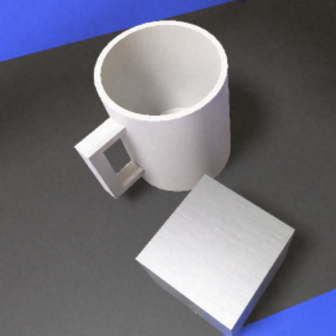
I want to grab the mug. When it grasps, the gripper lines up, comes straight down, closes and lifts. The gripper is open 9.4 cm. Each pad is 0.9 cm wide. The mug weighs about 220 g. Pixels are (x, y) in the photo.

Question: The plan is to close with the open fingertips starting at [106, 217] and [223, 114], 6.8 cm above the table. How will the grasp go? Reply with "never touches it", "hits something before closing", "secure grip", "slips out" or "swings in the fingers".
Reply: hits something before closing
